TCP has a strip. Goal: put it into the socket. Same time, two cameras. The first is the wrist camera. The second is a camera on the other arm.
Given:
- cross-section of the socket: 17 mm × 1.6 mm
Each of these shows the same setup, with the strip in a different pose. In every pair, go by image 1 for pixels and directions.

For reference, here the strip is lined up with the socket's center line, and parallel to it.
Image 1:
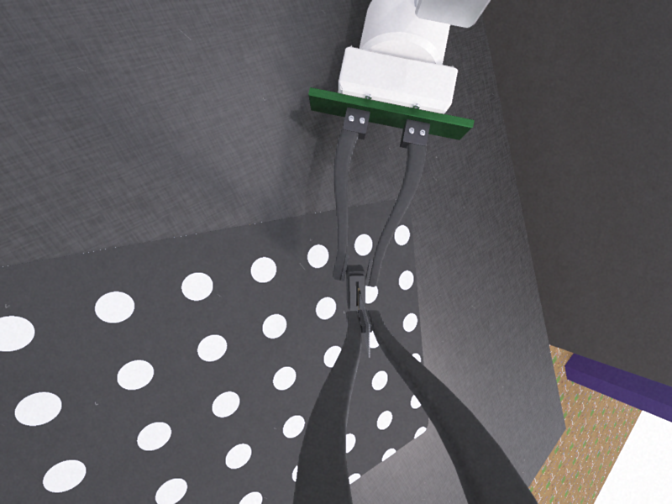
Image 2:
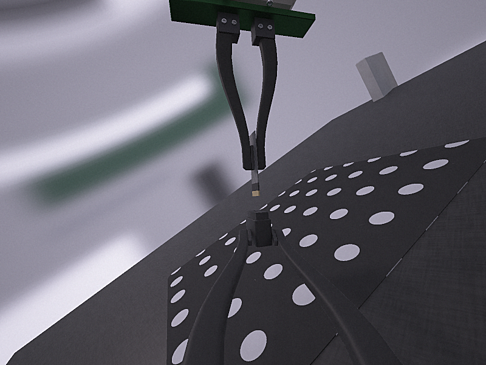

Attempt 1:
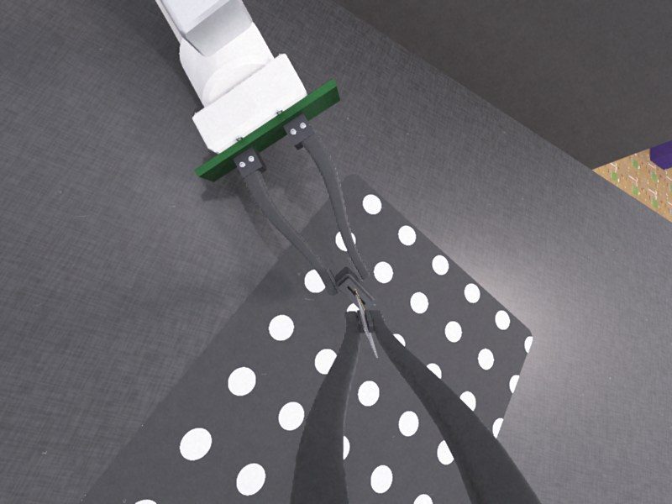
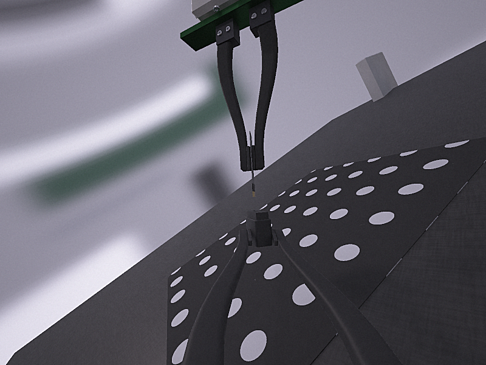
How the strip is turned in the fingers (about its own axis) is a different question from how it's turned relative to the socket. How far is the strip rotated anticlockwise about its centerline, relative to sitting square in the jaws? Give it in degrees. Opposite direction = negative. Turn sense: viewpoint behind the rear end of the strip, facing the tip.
21.1
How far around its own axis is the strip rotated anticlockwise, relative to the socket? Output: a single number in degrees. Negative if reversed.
-20.5
